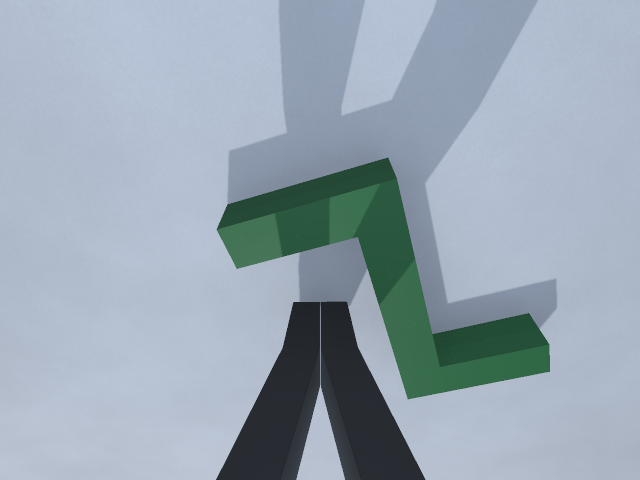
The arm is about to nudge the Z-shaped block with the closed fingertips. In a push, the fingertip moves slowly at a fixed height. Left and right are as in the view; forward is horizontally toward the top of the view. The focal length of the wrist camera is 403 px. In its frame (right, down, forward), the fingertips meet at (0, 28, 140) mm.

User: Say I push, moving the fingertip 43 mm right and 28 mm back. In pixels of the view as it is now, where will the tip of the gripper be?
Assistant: (432, 374)

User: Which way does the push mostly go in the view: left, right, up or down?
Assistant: right

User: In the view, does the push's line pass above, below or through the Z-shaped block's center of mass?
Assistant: Below it

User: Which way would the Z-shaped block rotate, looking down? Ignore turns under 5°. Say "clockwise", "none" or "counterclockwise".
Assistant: counterclockwise
